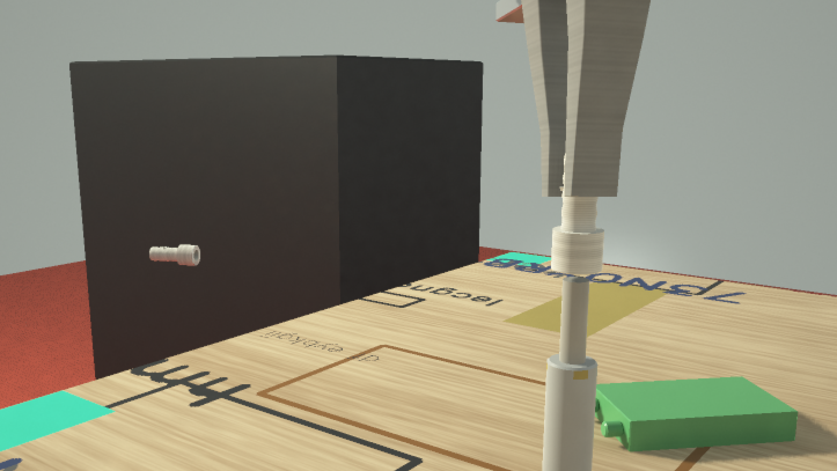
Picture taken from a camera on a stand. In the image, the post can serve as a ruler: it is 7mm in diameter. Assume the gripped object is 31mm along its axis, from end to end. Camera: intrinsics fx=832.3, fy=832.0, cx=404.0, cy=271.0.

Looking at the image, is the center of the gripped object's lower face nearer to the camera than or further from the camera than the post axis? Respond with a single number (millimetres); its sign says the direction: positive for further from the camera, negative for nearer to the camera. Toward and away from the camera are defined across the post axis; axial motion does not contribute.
0.0
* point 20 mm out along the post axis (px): x=579, y=205
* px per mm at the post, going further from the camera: 0.8
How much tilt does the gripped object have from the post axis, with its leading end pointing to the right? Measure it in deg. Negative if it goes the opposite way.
0
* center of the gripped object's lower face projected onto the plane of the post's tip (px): x=575, y=279
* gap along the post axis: 2.7 mm
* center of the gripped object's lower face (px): x=576, y=269
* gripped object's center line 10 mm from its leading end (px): x=578, y=232
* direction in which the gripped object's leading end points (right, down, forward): [0.00, 0.98, 0.22]
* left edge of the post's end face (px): x=562, y=279
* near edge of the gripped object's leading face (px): x=576, y=275
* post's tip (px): x=576, y=279
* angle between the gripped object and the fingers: 8 deg
